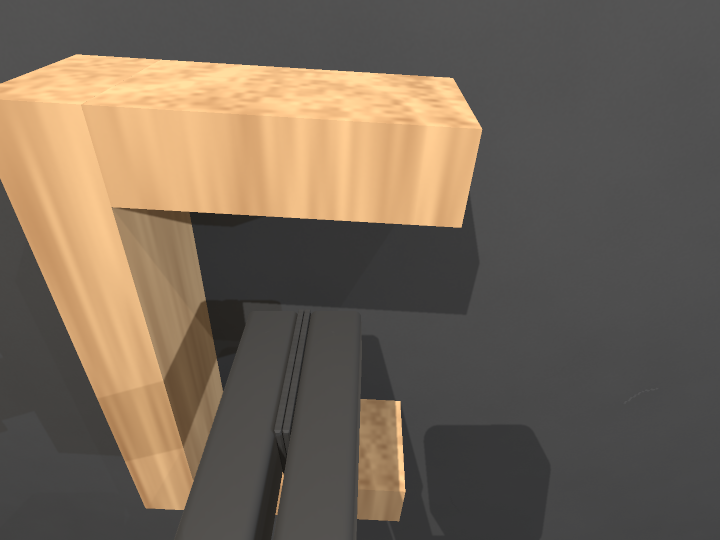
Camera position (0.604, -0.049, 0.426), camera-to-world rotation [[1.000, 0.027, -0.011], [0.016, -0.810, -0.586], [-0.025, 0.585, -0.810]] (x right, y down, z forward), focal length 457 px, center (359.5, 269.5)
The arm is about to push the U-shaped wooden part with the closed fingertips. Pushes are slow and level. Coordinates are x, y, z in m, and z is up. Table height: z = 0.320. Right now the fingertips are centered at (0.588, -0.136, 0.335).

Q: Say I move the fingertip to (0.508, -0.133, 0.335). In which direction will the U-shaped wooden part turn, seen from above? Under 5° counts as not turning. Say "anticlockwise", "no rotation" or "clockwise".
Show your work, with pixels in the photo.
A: The push goes from (307, 331) to (10, 314).
In the photo, it goes mostly left.
The center of mass is at (227, 331). Projected to the push's height, it's at (229, 327).
The push's line passes through the center of mass.
Pushing left, through the center of mass, slides it with almost no turn.
Answer: no rotation
